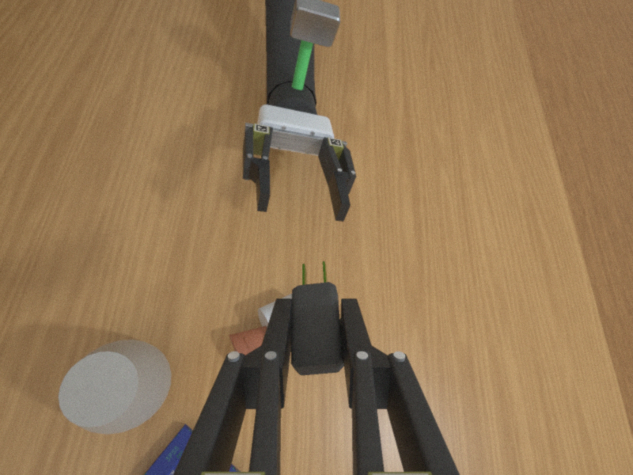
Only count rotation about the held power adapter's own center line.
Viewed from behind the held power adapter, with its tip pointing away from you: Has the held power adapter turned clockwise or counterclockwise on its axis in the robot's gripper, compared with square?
counterclockwise
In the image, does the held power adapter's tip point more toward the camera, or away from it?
away
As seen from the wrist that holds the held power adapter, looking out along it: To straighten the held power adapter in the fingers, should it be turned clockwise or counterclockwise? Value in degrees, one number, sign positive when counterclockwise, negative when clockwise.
-9.1
